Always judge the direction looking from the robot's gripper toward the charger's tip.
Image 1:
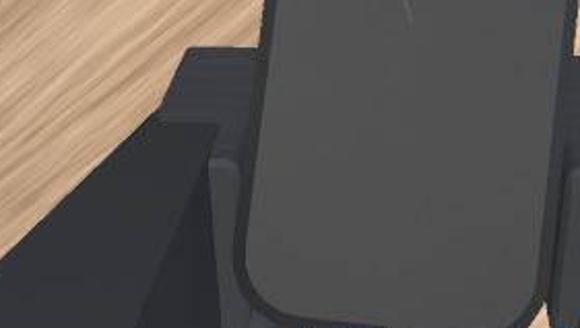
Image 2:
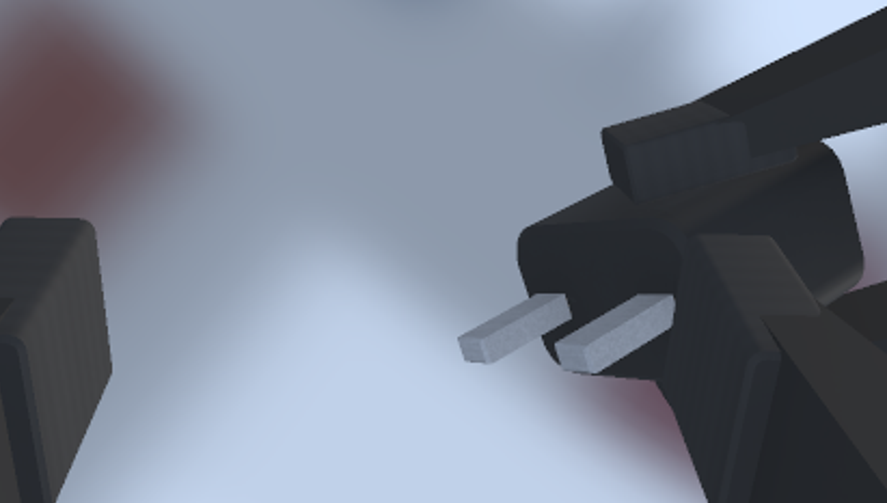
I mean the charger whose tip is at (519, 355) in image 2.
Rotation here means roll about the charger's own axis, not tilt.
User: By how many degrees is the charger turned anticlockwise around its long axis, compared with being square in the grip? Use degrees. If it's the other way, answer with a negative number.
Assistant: -5

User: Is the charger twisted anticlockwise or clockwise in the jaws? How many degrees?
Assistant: 5 degrees clockwise
